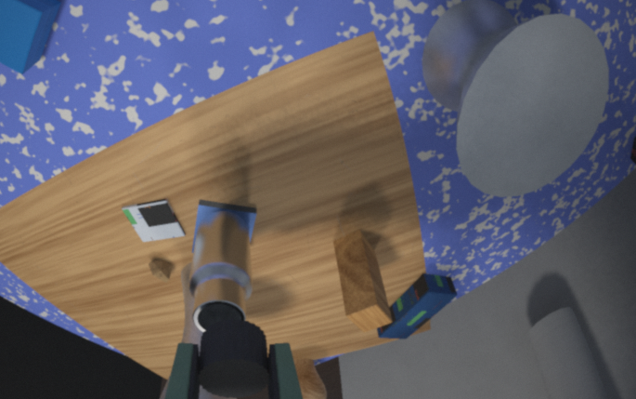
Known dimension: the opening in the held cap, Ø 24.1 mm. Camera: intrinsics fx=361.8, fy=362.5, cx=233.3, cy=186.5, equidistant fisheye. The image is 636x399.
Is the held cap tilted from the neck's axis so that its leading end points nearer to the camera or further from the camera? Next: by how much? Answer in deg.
0°
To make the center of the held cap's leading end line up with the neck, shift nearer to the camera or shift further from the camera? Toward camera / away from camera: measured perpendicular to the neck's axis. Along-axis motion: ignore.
nearer
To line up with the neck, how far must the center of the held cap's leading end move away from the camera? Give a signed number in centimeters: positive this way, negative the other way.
-0.42
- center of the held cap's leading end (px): (233, 341)
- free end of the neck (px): (219, 319)
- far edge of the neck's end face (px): (219, 336)
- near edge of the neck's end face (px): (219, 301)
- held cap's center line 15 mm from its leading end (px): (233, 369)
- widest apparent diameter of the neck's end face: 51 px
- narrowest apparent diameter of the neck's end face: 35 px
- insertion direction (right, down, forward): [0.00, -0.42, 0.91]
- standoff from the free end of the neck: 0.87 cm
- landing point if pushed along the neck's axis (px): (233, 326)
